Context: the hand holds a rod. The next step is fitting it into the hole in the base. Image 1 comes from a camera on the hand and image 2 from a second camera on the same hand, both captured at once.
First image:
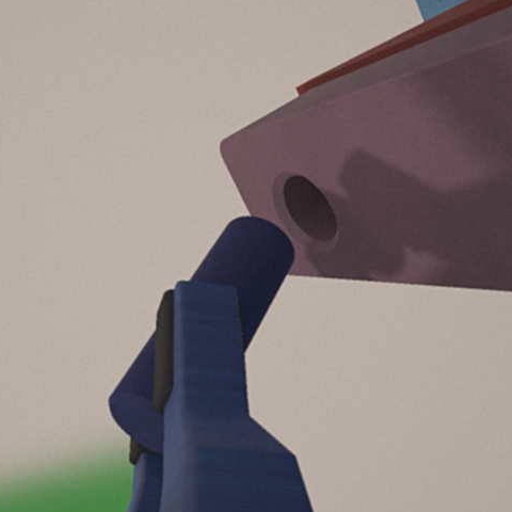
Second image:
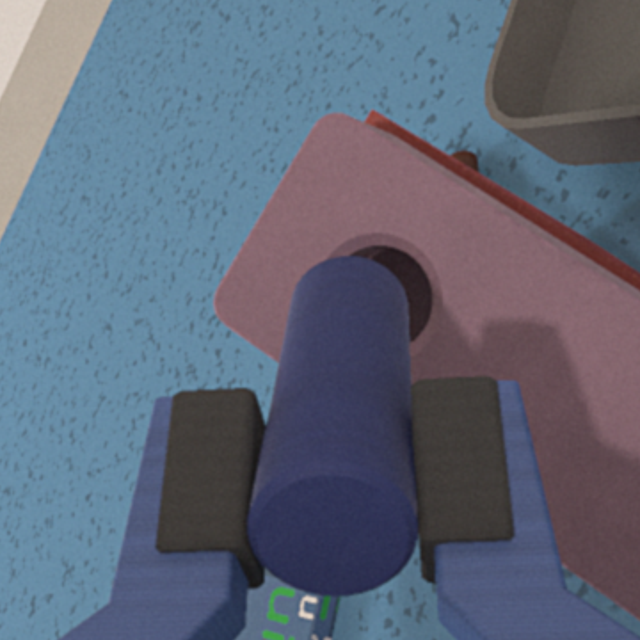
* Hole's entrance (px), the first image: (303, 212)
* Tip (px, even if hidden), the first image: (260, 243)
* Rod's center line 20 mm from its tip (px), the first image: (221, 307)
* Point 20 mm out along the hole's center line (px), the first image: (234, 258)
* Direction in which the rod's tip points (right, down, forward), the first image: [0.46, -0.65, 0.60]
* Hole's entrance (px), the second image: (376, 299)
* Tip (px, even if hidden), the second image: (349, 306)
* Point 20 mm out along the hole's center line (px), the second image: (340, 309)
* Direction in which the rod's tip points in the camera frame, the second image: [0.04, -0.43, 0.90]
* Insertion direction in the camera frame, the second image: [0.28, -0.05, 0.96]
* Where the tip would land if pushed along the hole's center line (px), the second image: (371, 300)
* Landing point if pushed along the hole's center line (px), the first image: (303, 215)

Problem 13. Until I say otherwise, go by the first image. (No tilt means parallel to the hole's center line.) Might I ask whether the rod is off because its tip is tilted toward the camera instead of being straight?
No

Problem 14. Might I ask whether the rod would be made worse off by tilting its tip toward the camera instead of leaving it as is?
No

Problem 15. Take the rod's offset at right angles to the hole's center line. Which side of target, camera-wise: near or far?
Far.

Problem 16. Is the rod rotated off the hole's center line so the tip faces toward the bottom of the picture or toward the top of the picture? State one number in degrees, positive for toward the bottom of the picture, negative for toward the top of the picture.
-18.0

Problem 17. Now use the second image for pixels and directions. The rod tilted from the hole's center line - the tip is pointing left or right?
Left

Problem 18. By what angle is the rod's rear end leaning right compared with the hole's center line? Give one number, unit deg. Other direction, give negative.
12.3

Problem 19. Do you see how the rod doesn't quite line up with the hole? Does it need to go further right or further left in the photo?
It needs to go further right.

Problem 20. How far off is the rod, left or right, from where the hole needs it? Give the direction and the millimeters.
0.8 mm left
